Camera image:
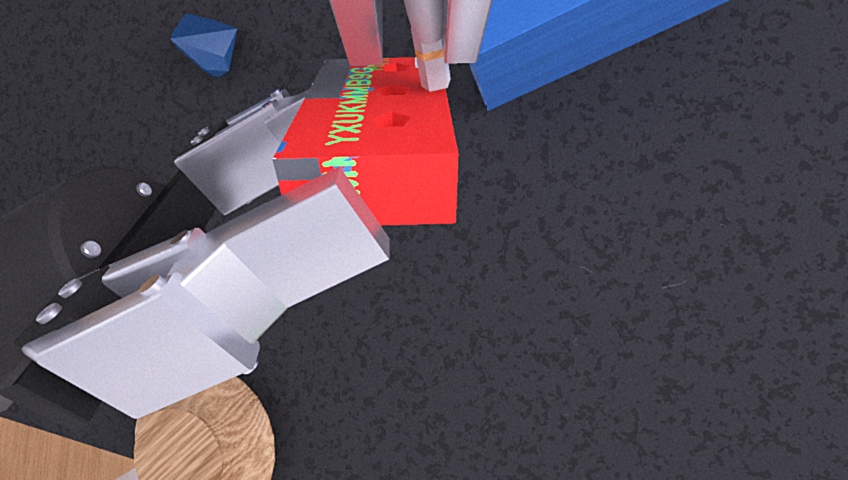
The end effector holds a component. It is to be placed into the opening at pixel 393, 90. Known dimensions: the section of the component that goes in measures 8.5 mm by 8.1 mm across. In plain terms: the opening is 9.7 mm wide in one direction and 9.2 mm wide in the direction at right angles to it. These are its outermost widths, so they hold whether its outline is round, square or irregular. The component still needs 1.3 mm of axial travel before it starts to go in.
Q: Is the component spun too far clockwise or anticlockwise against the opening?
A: anticlockwise
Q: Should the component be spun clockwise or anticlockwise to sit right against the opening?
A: clockwise
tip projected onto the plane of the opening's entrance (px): [436, 90]
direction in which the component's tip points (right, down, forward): [0.17, 0.74, 0.65]
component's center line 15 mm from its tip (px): [428, 28]
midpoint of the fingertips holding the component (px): [412, 30]
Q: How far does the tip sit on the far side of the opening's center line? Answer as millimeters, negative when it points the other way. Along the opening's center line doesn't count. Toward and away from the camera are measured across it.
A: -0.9
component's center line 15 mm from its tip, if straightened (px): [436, 27]
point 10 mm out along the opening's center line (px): [391, 53]
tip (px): [436, 85]
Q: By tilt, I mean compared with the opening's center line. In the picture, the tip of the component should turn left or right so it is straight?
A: left
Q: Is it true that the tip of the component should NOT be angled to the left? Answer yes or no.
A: no
